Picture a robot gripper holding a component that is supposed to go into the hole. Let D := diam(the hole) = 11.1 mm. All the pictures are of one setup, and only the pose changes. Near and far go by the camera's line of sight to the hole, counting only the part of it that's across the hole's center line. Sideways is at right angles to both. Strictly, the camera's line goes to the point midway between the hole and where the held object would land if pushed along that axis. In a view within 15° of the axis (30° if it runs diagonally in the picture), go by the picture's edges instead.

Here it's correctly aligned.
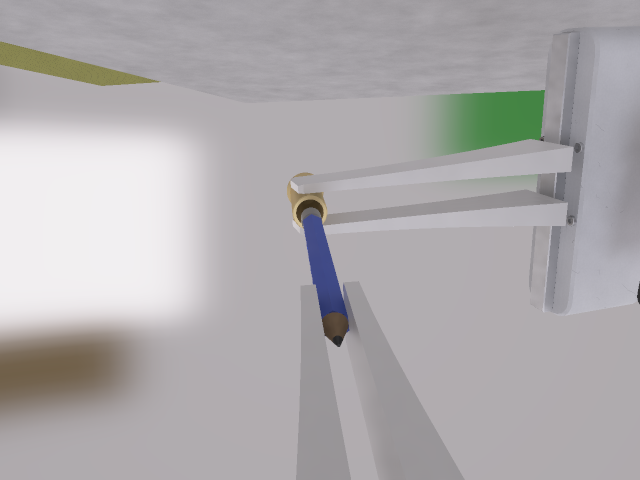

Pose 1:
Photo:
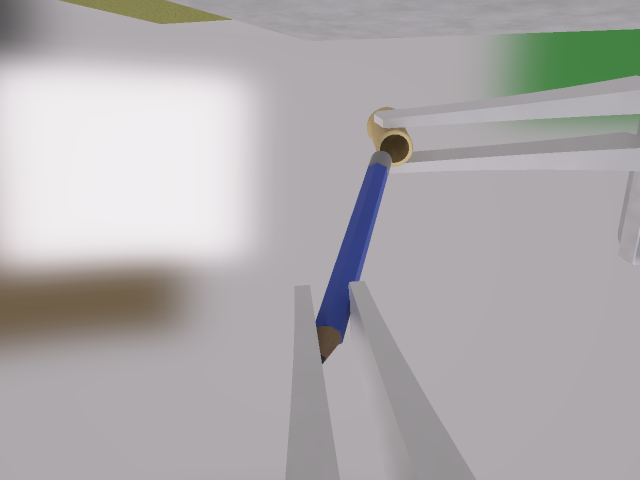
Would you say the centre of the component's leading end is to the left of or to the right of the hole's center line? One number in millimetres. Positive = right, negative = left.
-5.8
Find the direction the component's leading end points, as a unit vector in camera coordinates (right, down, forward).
[0.23, -0.57, 0.79]

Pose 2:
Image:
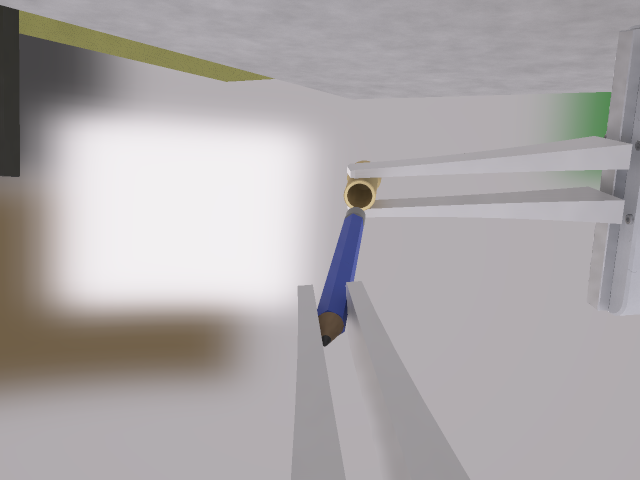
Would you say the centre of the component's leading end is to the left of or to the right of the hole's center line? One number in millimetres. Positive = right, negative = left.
0.3
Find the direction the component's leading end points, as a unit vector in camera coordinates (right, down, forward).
[0.13, -0.32, 0.94]

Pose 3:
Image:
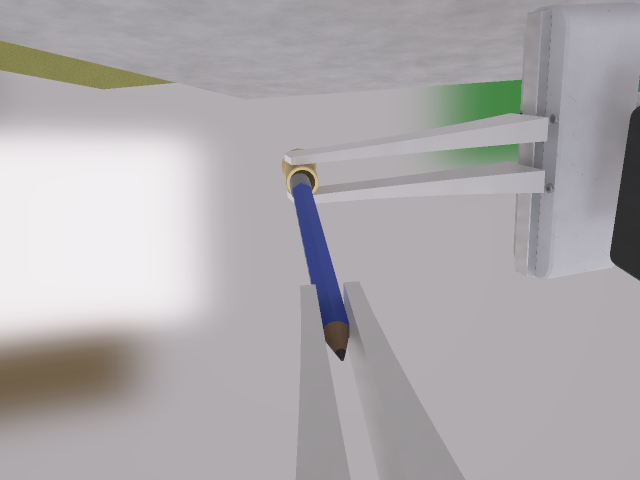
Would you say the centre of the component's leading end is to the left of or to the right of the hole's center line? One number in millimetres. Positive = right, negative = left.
-2.4
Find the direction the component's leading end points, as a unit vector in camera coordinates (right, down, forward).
[-0.12, -0.47, 0.87]
